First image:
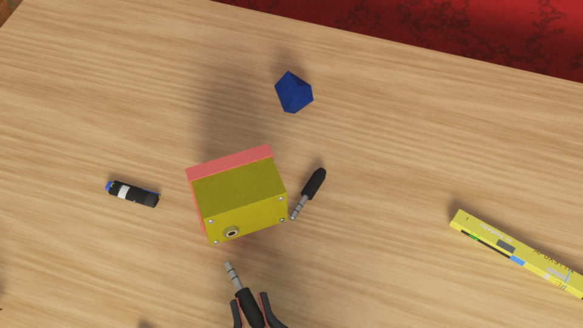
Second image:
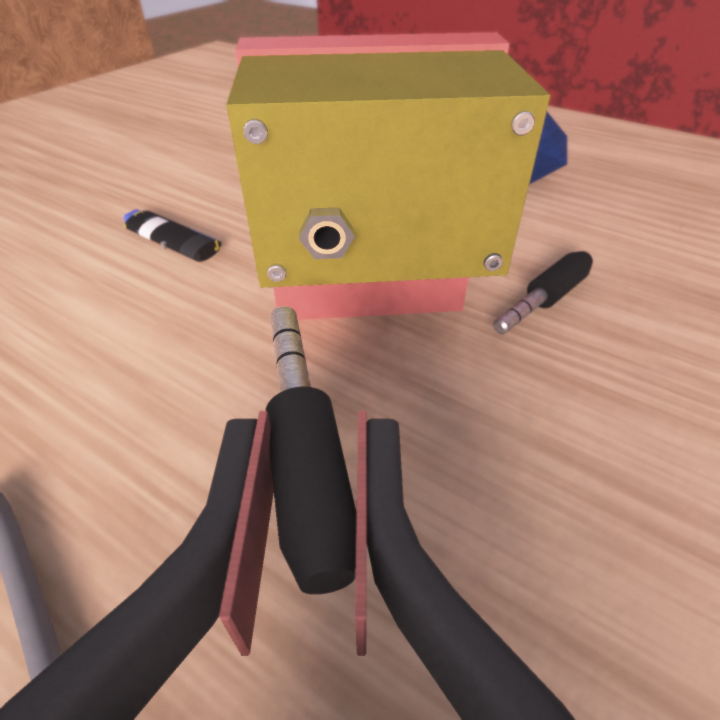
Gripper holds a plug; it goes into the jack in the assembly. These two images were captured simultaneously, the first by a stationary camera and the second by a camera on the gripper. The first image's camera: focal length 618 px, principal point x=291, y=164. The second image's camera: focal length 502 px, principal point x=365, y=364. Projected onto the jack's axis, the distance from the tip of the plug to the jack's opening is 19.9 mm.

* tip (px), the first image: x=226, y=262
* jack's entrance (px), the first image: x=231, y=233
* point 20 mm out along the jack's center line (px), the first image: x=238, y=253
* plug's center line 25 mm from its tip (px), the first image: x=239, y=286
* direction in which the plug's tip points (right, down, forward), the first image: [-0.47, -0.74, 0.48]
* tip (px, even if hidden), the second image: x=283, y=314
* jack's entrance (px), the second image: x=327, y=238
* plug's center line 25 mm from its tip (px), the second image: x=295, y=390
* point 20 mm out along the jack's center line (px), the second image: x=329, y=284
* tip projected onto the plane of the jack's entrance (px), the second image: x=285, y=266
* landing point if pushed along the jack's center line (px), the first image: x=219, y=242

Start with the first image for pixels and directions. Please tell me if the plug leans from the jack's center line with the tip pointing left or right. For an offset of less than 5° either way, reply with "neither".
left

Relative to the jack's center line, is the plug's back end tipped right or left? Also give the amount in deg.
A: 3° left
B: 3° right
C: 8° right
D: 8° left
C

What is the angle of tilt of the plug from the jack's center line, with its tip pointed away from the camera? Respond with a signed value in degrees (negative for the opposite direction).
-1

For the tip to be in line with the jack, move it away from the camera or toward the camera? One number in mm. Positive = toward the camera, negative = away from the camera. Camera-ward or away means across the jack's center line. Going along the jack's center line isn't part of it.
7.4
